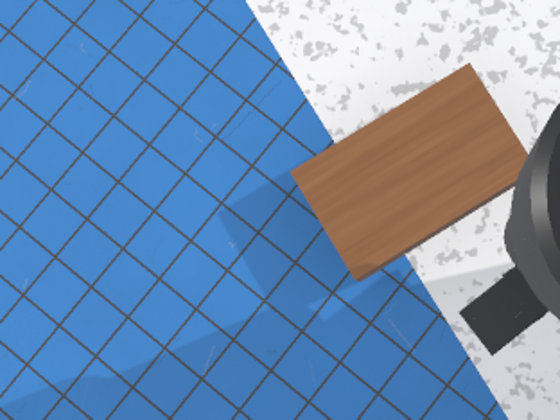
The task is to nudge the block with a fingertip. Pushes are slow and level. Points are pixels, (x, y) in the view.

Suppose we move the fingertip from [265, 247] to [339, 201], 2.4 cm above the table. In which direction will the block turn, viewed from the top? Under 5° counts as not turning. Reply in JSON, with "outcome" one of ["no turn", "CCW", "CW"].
{"outcome": "no turn"}
